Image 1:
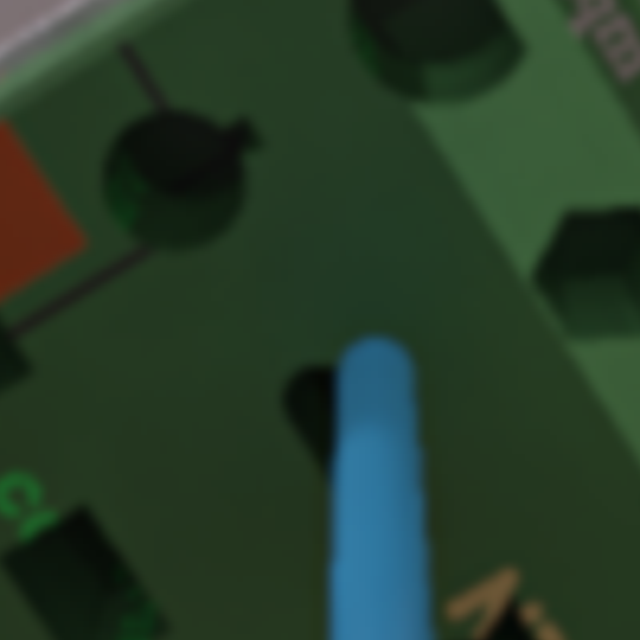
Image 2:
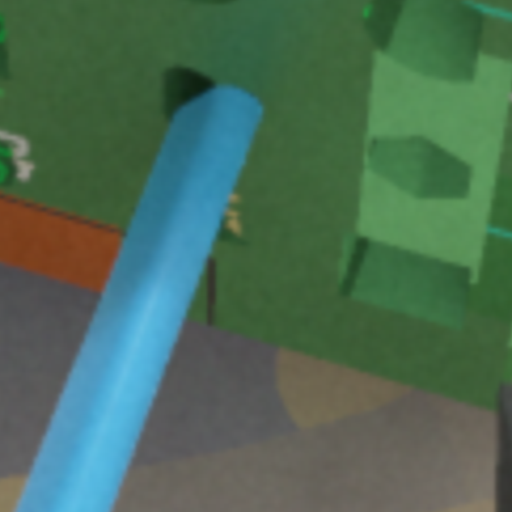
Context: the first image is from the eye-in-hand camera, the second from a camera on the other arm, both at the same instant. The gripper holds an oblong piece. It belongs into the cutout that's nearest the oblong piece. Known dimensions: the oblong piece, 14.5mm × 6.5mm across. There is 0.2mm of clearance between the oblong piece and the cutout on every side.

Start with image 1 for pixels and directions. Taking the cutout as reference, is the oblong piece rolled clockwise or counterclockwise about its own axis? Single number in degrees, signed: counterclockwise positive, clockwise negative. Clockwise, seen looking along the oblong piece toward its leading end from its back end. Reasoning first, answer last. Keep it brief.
Across its leading end, its midline runs from (340, 415) to (412, 415)
Matched to the cutout, that would run from (346, 433) to (406, 396)
So it's rolled about 32° clockwise
=> -32
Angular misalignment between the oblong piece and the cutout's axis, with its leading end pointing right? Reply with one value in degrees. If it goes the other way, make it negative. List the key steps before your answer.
Leading end at (376, 415)
50 mm back along its center line: (379, 607)
If it were straight, that would be at (379, 607)
The difference has a component of 0.2 px right
At about 13.78 px/mm, that's 0.2 / 13.78 = 0.0 mm
Its back end leans asin(0.0 / 50) = 0° that way
=> 0
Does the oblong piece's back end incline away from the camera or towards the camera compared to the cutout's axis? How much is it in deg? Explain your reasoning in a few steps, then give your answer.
If it were straight, the oblong piece would be seen about 16° from end-on
It's seen about 16° from end-on
Its back end leans 16 - 16 = 0°
=> 0 deg
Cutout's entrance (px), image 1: (342, 435)
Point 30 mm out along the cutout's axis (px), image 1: (340, 543)
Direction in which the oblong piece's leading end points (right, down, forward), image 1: [-0.01, -0.20, 0.98]
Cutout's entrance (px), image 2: (190, 101)
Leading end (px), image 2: (218, 111)
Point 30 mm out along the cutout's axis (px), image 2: (104, 317)
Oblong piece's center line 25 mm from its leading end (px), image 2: (149, 289)
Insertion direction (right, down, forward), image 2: [0.31, -0.77, 0.56]
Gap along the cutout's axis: 0.2 mm
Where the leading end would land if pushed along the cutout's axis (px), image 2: (219, 109)
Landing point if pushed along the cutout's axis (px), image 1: (376, 414)
